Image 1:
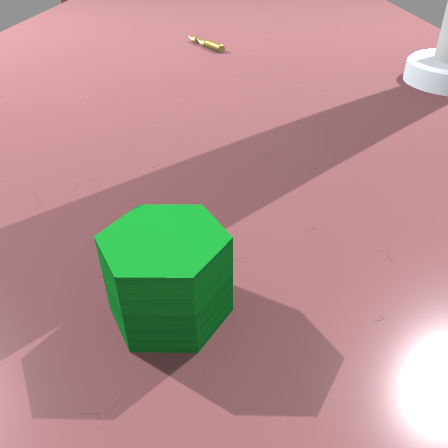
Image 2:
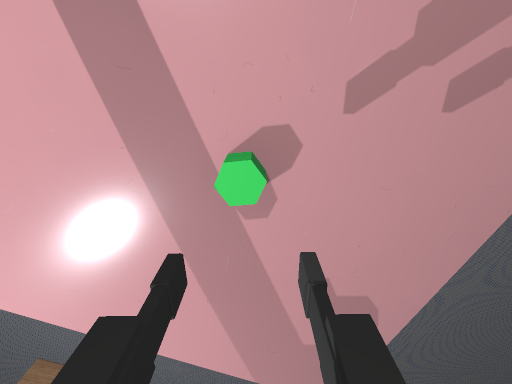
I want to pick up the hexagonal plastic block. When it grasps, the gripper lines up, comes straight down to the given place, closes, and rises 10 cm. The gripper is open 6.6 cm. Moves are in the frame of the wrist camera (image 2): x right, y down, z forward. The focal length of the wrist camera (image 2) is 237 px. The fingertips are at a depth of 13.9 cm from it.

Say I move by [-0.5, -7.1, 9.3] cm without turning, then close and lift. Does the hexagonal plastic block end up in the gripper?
Yes.

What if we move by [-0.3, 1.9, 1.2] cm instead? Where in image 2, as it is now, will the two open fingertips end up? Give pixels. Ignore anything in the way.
[186, 293] and [291, 292]

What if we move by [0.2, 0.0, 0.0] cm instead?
[189, 269] and [302, 268]

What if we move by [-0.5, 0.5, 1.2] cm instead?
[183, 270] and [288, 269]

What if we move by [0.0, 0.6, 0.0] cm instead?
[185, 278] and [298, 277]
